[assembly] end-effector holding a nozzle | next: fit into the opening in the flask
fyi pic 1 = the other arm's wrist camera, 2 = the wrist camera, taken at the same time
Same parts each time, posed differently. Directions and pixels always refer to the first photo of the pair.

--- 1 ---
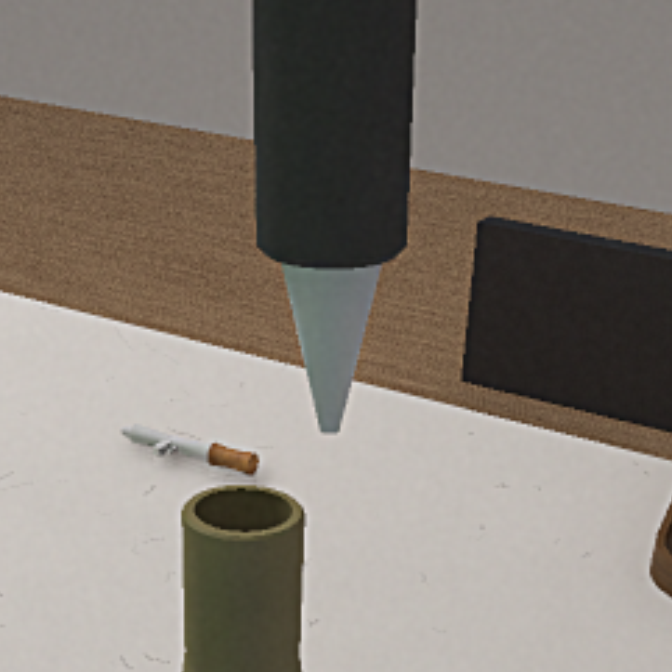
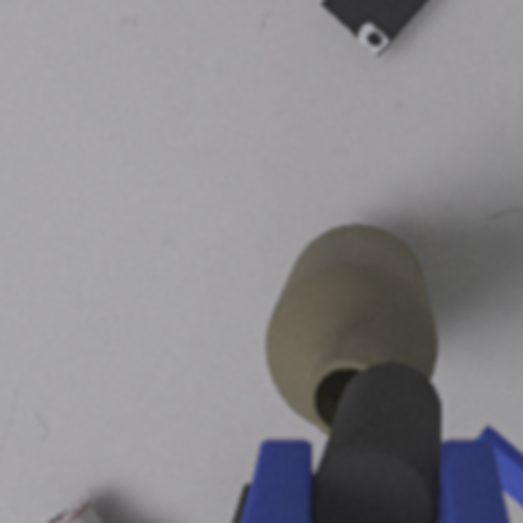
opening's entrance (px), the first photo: x=243, y=509

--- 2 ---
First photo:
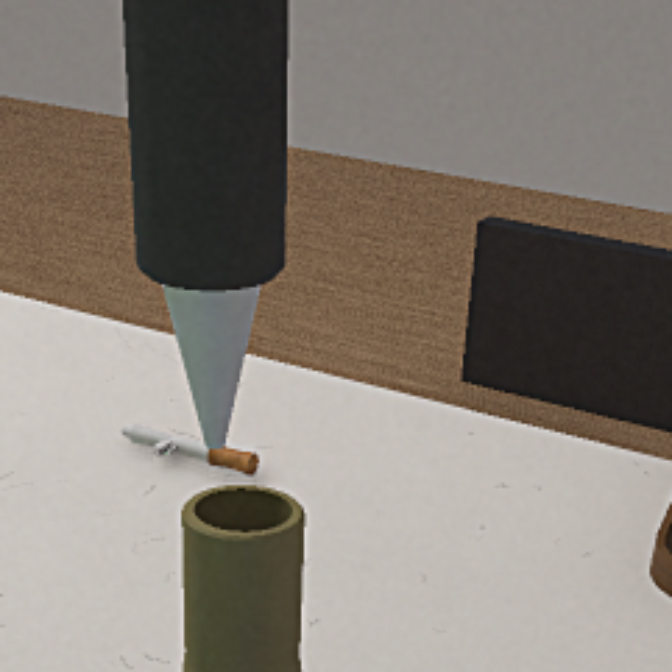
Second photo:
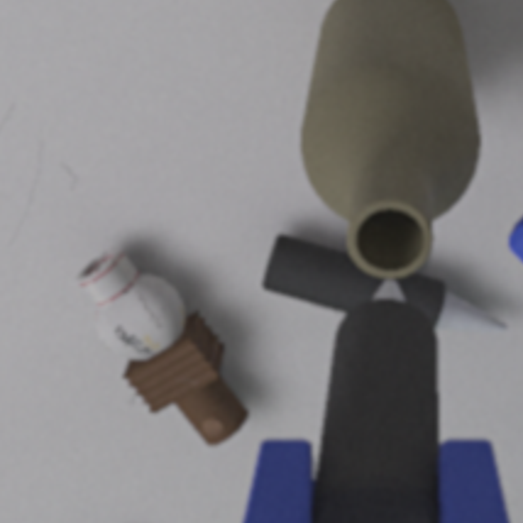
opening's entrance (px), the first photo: x=243, y=509

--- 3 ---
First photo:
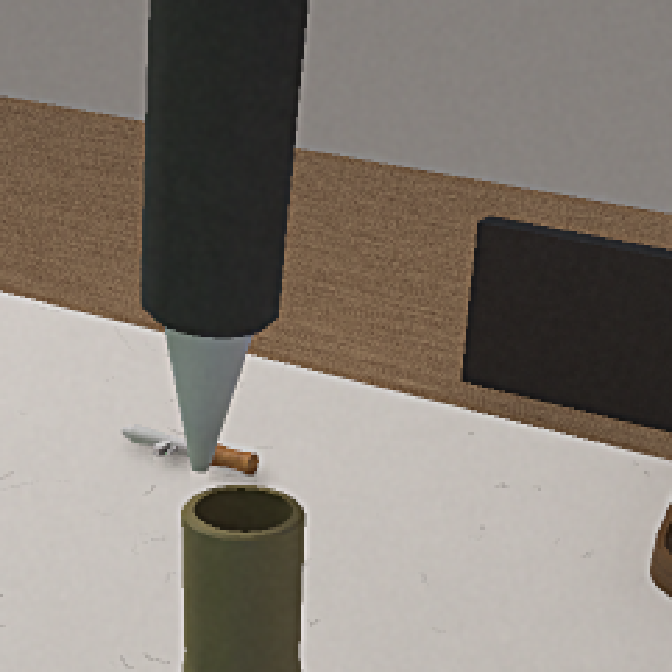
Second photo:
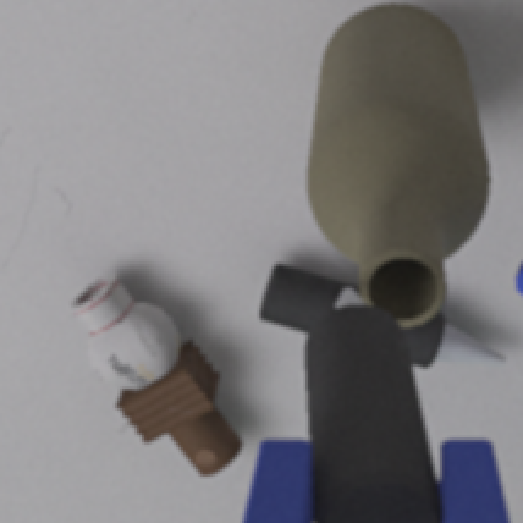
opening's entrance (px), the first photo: x=243, y=509

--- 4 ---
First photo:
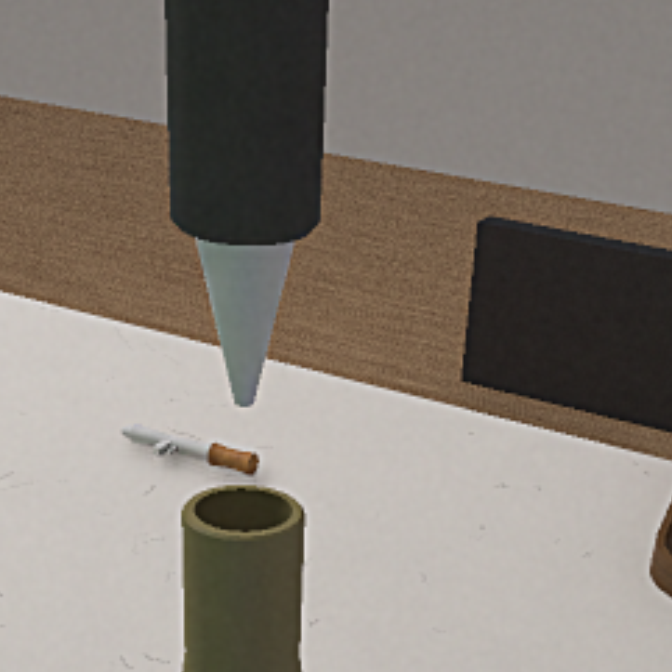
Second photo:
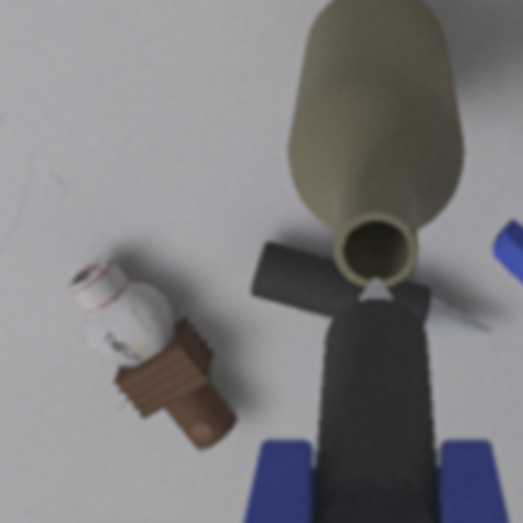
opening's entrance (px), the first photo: x=243, y=509

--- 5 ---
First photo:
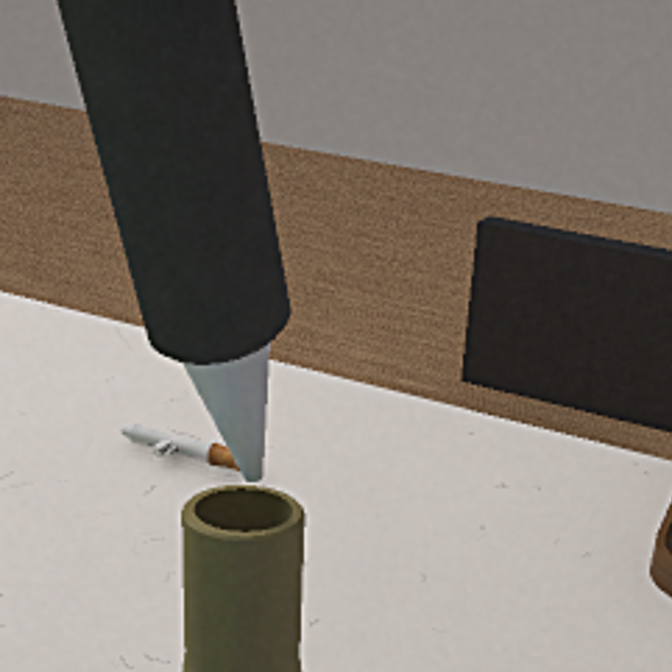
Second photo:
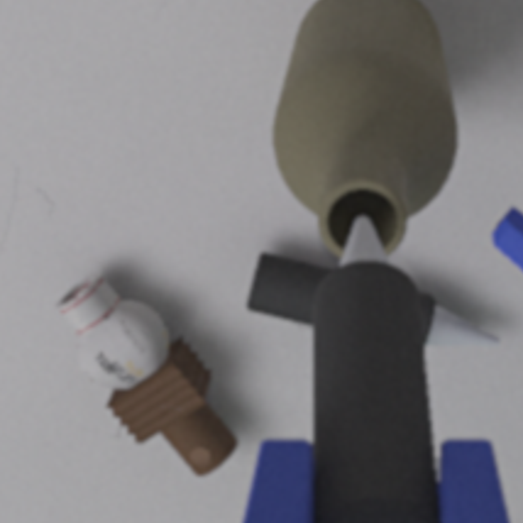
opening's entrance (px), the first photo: x=243, y=509

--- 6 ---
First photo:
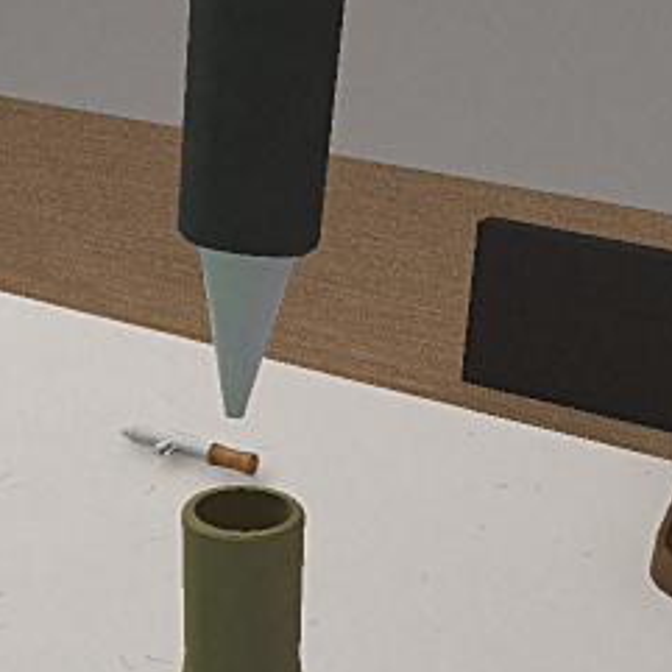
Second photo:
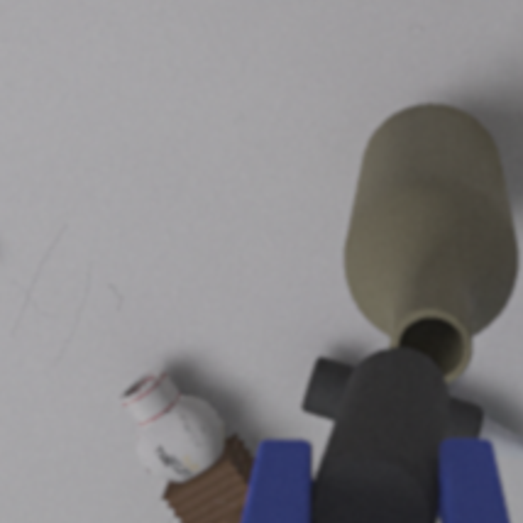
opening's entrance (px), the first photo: x=243, y=509
